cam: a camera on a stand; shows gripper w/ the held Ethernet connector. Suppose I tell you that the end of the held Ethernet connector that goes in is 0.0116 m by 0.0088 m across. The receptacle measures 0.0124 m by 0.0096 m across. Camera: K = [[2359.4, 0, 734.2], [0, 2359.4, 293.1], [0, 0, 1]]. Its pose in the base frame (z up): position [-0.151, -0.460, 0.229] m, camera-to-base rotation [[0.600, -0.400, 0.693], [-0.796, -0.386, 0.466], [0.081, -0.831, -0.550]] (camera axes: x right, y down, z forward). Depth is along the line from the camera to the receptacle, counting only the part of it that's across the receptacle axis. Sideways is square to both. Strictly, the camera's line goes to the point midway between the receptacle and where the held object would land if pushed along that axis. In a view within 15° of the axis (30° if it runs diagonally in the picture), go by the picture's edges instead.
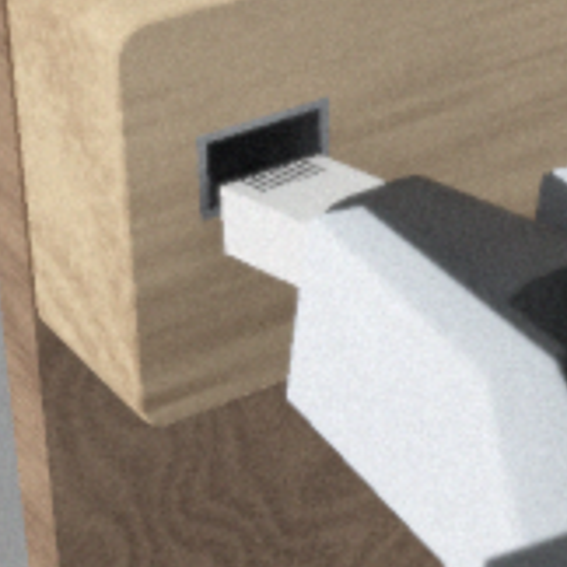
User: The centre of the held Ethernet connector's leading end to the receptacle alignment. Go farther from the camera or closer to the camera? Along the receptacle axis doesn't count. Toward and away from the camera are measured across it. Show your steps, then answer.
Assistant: Tip at [271, 202], receptacle at [264, 158]
Gap along the axis ≈ 1.7 mm
Pushed straight in, it lands at [262, 194]
Its miss has a component of 20.9 px farther from the camera
Scale that way ≈ 7.94 px/mm
Offset = 20.9 / 7.94 = 2.6 mm
Final answer: closer
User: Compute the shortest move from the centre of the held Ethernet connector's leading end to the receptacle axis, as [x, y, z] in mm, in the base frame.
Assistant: [0.4, -0.1, 3.8]
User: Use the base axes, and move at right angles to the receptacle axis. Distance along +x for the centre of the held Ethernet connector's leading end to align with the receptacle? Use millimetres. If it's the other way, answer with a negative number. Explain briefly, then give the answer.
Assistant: Move down in the image ≈ -2.8 mm, along [-0.75, 0.16, -0.65]
Move farther from the camera ≈ -2.6 mm, along [0.63, -0.14, -0.76]
x: -2.8 × -0.75 + -2.6 × 0.63 = 0.5 mm
Final answer: 0.5
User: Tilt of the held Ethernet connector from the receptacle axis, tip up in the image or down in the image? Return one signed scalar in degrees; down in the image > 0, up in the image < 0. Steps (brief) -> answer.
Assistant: Tip at [271, 202]
30 mm back along its center line: [486, 296]
If it were straight, that would be at [455, 353]
The difference has a component of 63.7 px up in the image
At about 11.53 px/mm, that's 63.7 / 11.53 = 5.5 mm
Its rear end leans asin(5.5 / 30) = 11° that way, so its tip points down in the image
Final answer: 11
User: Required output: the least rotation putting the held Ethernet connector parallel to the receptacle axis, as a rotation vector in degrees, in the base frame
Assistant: [8, -2, -7]
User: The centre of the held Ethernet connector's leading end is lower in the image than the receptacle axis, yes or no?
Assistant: yes
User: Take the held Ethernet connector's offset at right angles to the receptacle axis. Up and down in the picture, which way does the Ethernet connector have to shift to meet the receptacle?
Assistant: Up
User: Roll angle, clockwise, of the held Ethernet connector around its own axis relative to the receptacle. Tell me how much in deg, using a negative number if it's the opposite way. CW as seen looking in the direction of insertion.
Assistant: 4
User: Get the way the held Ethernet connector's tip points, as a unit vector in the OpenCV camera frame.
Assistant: [-0.74, -0.30, 0.60]
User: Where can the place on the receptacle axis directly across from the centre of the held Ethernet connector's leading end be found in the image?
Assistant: [274, 166]
